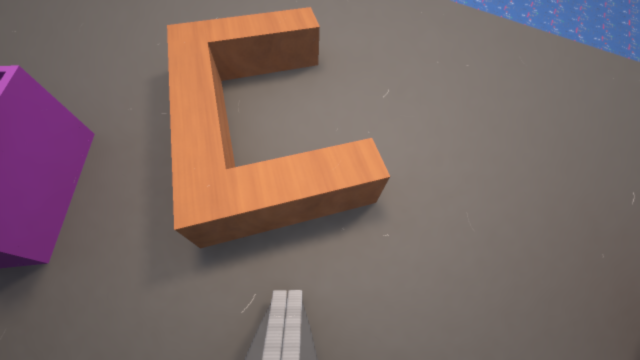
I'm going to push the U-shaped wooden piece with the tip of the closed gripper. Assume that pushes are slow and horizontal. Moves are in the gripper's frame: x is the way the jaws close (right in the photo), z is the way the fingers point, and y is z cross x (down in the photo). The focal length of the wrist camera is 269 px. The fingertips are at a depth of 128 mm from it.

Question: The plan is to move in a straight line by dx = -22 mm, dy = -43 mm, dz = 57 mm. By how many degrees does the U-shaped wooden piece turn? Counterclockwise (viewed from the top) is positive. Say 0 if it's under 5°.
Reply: 0
